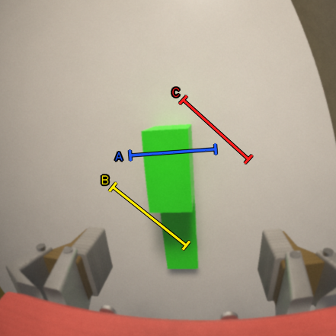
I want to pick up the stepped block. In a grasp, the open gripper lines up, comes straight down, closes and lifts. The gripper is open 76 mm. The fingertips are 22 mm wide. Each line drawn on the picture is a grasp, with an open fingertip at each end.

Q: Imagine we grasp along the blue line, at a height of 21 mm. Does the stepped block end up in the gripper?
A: Yes
